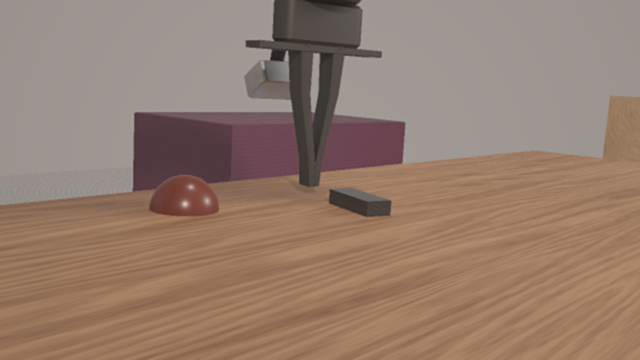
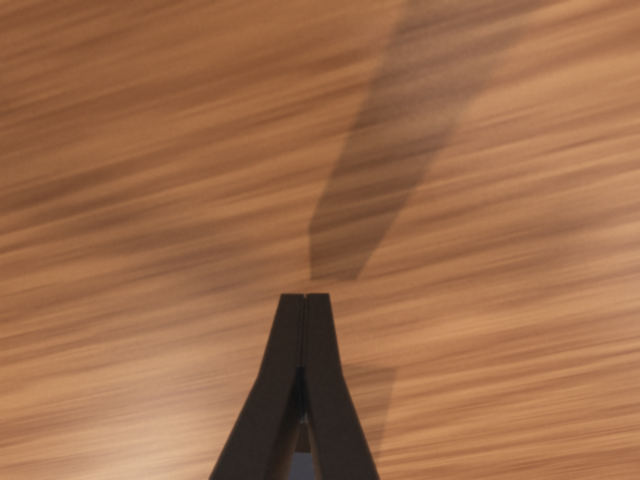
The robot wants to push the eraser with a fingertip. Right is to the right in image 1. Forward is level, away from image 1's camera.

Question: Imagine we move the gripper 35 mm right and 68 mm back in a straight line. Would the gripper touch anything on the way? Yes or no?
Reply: Yes
